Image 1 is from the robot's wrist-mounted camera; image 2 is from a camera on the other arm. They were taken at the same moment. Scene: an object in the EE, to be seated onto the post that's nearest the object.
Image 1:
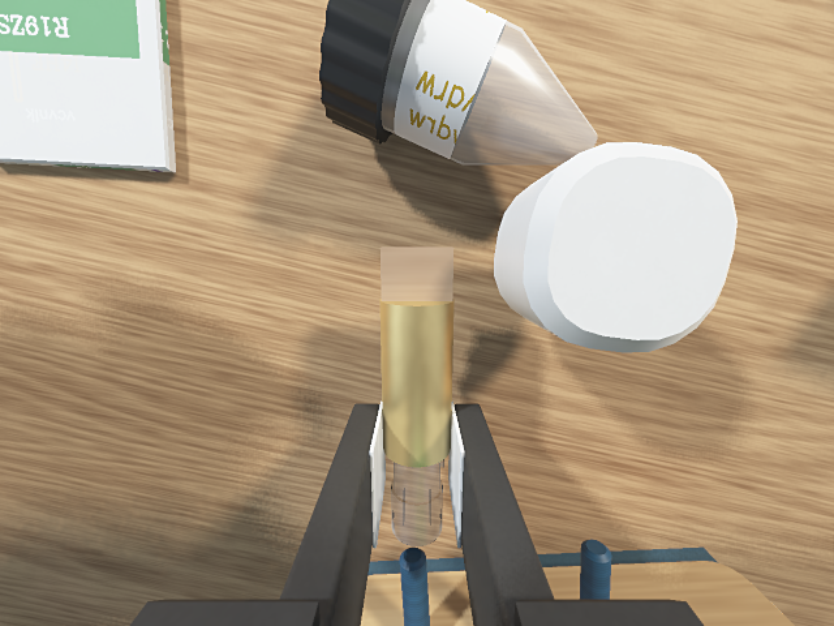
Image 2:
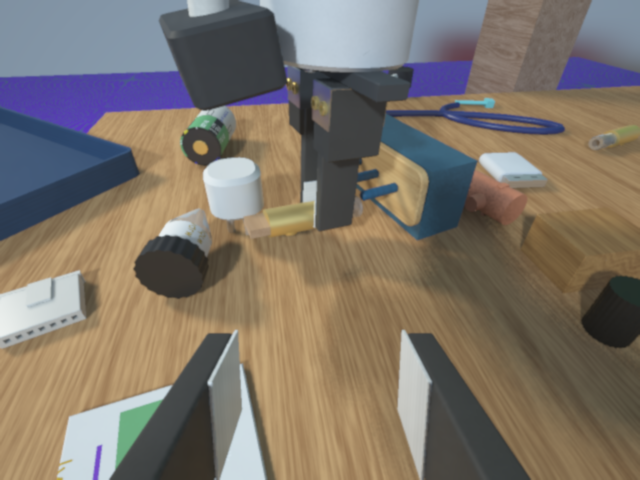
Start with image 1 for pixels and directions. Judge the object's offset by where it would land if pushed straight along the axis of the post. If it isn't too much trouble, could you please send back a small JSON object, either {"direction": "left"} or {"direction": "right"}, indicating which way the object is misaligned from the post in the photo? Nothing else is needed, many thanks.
{"direction": "right"}

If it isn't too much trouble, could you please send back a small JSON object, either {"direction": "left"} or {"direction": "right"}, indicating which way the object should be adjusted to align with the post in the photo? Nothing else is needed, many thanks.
{"direction": "left"}

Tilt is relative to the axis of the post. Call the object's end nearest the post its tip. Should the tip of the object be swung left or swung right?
It should be swung right.

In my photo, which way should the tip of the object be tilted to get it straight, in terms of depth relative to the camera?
Toward the camera

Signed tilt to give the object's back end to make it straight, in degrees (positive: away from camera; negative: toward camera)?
+2.9°

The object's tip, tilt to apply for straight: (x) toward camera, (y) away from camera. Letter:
x

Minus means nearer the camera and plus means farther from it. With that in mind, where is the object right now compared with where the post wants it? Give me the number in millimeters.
+6.9 mm
